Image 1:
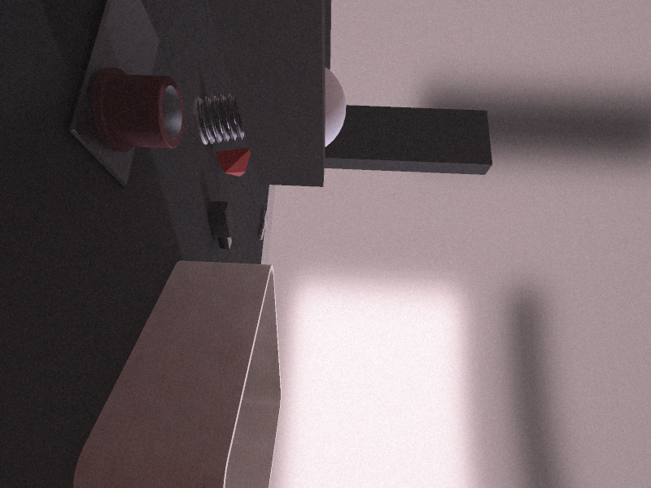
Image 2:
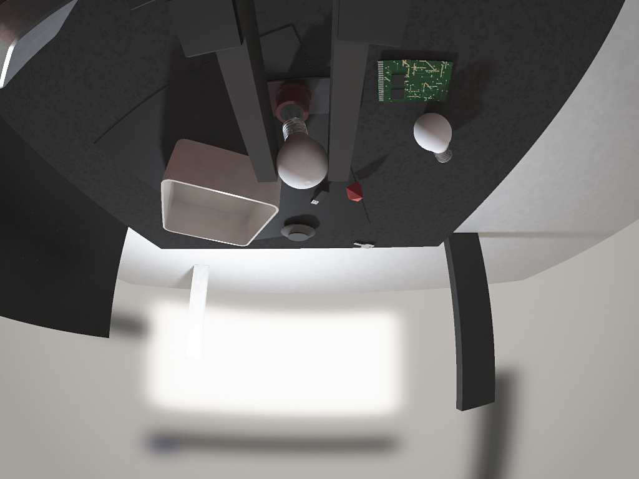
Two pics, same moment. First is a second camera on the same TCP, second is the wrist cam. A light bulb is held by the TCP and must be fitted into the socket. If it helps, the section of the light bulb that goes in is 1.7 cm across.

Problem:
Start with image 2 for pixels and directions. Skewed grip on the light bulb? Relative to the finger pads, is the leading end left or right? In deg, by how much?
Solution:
Left, 12°
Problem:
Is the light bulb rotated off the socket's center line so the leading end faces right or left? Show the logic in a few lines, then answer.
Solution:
Leading end at (293, 125)
50 mm back along its center line: (306, 178)
If it were straight, that would be at (288, 180)
The difference has a component of 17.1 px right
At about 1.63 px/mm, that's 17.1 / 1.63 = 10.5 mm
Its tail end leans asin(10.5 / 50) = 12° that way, so its leading end points left
So: Left
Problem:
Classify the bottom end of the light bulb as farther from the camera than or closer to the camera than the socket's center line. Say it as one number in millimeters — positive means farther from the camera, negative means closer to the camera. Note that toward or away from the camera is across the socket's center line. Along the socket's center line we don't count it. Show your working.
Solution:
Image 2: leading end at (293, 125), socket at (292, 113)
Image 1: leading end at (199, 121), socket at (172, 113)
Let g be the gap along the axis, d the offset away from image 2's camera, and s the offset to the right in image 2
s ≈ 2.0 mm
In image 2 it looks 9.2 mm out along the axis: 0.64 g + 0.77 d - 0.01 s = 9.2
In image 1 it looks 9.0 mm out along the axis: 0.94 g + 0.24 d + 0.26 s = 9.0
Solving: g = 7.6 mm, d = 5.7 mm
So: 5.7
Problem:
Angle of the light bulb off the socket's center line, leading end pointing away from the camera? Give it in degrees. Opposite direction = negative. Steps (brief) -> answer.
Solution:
Leading end at (293, 125)
50 mm back along its center line: (306, 178)
If it were straight, that would be at (288, 180)
The difference has a component of 1.8 px closer to the camera
At about 0.95 px/mm, that's 1.8 / 0.95 = 1.9 mm
Its tail end leans asin(1.9 / 50) = 2° that way, so its leading end points farther from the camera
So: 2
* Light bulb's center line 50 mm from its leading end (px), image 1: (334, 103)
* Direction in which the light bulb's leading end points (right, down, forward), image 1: [-0.99, 0.16, -0.06]
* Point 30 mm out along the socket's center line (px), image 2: (289, 141)
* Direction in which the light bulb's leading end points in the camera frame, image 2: [-0.21, -0.90, 0.38]
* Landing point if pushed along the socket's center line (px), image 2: (294, 119)
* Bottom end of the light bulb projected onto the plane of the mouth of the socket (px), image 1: (178, 121)
